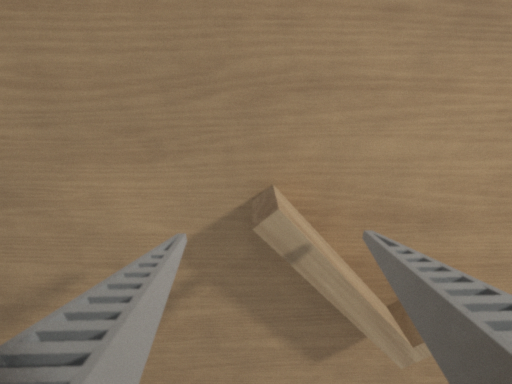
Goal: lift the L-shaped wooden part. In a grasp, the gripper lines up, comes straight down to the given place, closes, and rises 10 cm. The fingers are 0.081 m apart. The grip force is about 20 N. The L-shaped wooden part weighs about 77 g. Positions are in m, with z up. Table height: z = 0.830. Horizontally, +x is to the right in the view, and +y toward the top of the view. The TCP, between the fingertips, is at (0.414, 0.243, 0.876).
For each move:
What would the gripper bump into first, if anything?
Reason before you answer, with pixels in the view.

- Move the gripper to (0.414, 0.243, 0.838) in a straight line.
Path of the gripper's tip: (275, 235) to (269, 200)
Height above the table: 0.046 m to 0.008 m
Nothing is in the way.
Answer: Nothing
